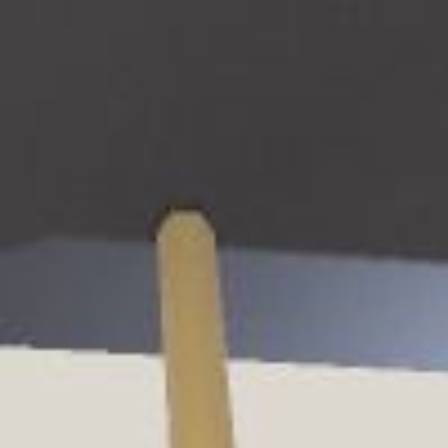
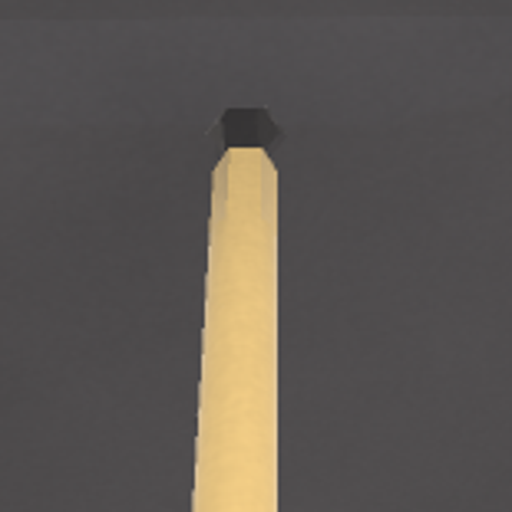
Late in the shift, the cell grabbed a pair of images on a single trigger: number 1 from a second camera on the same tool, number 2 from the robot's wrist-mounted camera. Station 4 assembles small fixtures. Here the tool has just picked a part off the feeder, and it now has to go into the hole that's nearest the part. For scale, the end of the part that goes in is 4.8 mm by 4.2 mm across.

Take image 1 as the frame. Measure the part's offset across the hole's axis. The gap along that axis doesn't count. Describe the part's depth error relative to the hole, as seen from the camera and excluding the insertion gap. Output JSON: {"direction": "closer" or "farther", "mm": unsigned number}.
{"direction": "closer", "mm": 0.9}
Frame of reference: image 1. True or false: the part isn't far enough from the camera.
True
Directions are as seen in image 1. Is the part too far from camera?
No
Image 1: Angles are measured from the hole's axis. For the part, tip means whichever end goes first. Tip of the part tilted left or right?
Left
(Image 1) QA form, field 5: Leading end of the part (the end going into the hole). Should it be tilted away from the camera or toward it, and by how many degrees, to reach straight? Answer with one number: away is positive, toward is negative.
9°
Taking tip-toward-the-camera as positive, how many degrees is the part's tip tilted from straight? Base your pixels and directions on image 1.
9 degrees
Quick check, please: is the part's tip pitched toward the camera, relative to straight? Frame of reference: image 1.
Yes
